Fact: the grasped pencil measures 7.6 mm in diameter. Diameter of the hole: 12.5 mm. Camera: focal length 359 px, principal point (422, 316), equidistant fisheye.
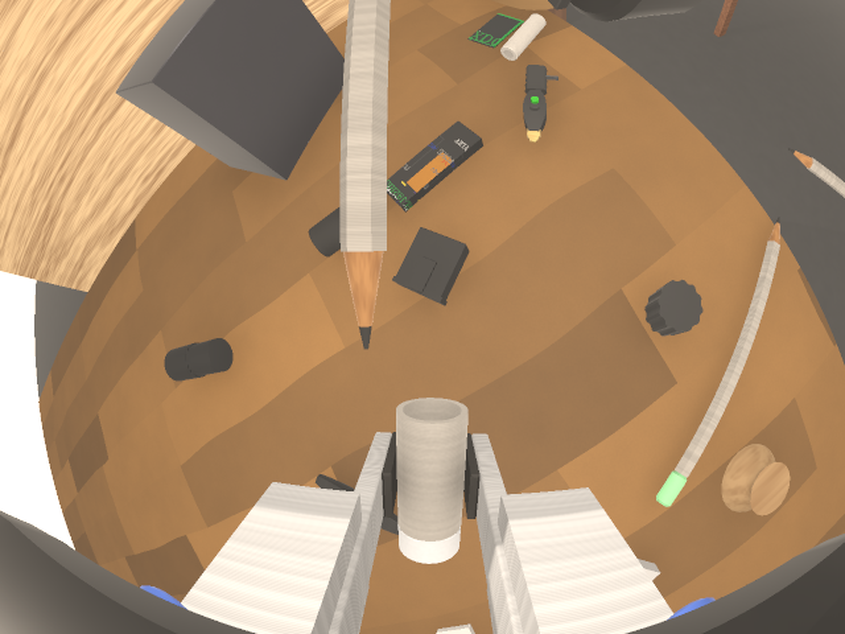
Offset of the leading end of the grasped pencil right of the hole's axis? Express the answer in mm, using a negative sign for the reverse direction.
-12.2
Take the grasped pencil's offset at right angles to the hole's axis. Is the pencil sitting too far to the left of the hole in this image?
Yes
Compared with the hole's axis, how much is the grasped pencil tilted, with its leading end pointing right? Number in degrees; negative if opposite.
1
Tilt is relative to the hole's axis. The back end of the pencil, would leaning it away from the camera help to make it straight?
Yes
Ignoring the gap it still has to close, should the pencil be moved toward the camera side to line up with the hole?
No
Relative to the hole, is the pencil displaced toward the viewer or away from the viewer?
Toward the viewer
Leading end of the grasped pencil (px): (366, 348)
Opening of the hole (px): (432, 409)
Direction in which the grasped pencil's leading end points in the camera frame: [0.00, 0.98, 0.21]
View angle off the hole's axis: 69°
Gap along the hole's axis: 15.4 mm
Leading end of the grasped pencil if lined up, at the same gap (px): (433, 337)
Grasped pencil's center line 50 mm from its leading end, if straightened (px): (373, 71)
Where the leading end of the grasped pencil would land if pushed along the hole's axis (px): (368, 433)
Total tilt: 6°
